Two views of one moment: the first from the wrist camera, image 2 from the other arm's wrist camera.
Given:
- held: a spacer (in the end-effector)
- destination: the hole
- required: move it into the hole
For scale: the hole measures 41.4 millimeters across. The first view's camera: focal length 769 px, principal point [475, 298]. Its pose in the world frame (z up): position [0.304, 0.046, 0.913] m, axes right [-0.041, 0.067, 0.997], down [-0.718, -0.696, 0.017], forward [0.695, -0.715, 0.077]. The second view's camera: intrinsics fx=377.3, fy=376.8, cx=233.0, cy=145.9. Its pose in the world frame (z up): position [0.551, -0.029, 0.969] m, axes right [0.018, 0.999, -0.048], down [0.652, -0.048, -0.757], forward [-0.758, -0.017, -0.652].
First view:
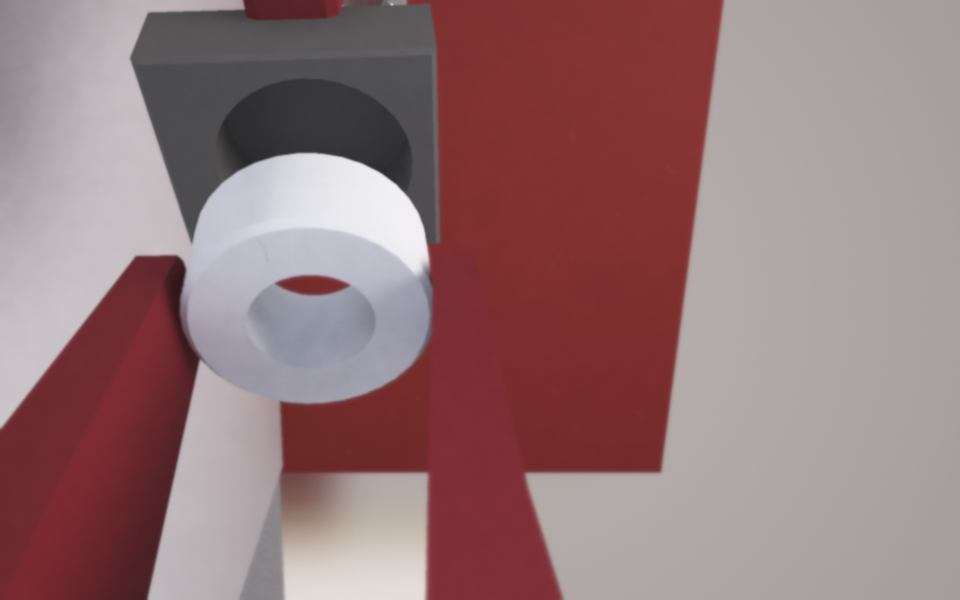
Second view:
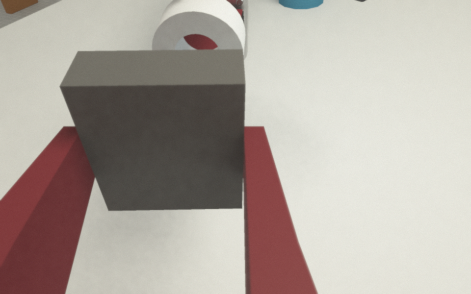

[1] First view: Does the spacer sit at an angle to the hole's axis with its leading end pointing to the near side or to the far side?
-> far side

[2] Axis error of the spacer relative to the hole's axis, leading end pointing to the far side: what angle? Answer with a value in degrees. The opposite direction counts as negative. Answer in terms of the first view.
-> +5

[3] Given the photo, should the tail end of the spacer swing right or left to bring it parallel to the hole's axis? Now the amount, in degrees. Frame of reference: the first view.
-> 1 degree left

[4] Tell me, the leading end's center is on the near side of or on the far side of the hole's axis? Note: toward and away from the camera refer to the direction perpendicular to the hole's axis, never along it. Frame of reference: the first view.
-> near side

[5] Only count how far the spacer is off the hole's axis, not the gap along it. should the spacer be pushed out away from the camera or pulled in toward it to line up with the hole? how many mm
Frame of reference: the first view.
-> pushed out away from the camera, 8.6 mm
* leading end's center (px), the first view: [313, 252]
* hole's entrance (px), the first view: [316, 165]
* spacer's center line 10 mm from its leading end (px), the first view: [312, 289]
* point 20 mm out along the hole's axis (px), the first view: [312, 226]
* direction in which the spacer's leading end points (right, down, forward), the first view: [-0.14, -0.65, 0.75]
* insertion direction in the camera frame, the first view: [-0.11, -0.72, 0.69]
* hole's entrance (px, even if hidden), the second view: [169, 113]
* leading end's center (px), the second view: [197, 54]
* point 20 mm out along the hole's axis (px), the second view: [174, 81]
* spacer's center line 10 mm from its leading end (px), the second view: [200, 42]
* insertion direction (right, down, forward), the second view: [0.02, 0.70, -0.71]
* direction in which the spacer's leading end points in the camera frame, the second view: [-0.07, 0.72, -0.69]
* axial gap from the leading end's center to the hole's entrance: 36.9 mm
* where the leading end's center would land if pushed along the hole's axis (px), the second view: [192, 109]
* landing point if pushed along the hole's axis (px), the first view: [320, 131]

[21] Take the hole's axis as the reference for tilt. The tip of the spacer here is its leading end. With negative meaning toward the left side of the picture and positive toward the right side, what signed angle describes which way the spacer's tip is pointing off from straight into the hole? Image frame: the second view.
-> -5°

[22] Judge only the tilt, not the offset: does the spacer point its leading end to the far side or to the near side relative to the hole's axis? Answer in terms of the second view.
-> far side

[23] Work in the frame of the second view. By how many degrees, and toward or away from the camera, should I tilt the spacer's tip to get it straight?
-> 3 degrees, toward the camera.

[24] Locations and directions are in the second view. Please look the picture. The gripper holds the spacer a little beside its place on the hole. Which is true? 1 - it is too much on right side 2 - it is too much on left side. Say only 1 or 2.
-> 1

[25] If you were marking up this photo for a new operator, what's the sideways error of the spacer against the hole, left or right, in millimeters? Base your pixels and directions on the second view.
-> Right, 7.9 mm
